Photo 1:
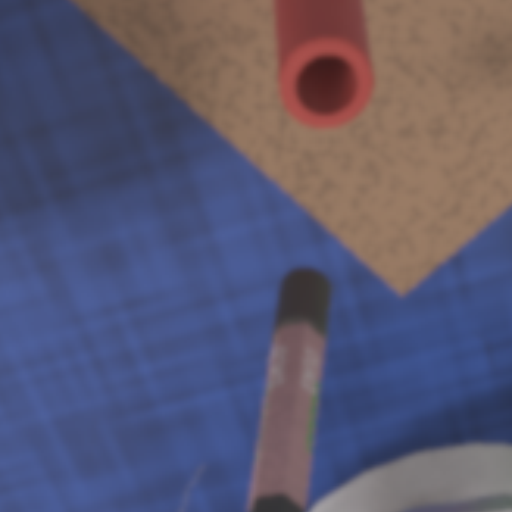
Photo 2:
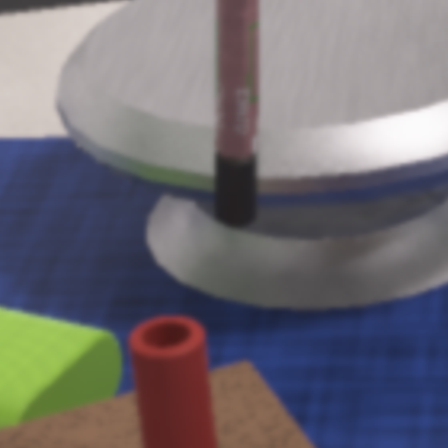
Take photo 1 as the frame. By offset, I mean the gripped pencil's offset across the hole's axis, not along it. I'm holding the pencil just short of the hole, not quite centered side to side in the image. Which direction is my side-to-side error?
Leftward.
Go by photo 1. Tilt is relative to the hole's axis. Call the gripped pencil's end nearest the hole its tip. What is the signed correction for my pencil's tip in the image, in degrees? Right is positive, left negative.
-6.8°
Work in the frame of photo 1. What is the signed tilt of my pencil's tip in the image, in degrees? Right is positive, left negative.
6.8°
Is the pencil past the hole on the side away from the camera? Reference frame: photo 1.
Yes
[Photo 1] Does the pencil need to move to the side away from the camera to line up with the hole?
No
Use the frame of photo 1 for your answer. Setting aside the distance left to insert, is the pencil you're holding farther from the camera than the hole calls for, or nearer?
Farther
